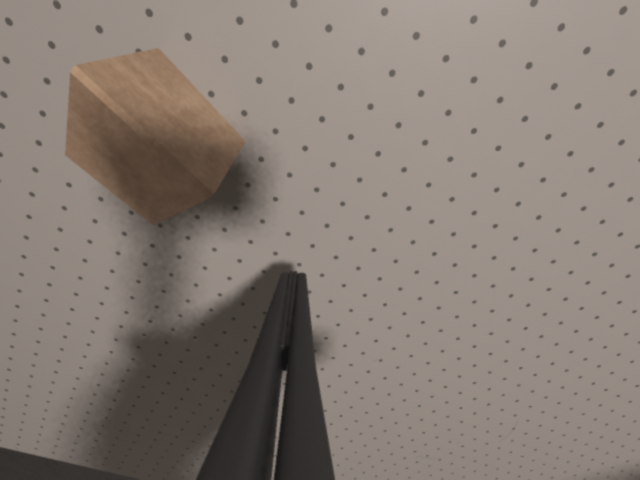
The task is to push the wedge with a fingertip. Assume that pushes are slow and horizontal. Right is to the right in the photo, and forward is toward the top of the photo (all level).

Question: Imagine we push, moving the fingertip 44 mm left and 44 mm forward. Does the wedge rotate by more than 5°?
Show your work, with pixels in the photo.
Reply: The push goes from (294, 282) to (142, 172).
In the photo, it goes mostly left.
The center of mass is at (152, 147). Projected to the push's height, it's at (148, 150).
The push's line passes below the center of mass.
Pushing left, below the center of mass, turns it clockwise.
Answer: Yes.

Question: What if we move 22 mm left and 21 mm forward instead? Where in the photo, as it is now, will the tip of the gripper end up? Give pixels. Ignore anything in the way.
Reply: (226, 236)
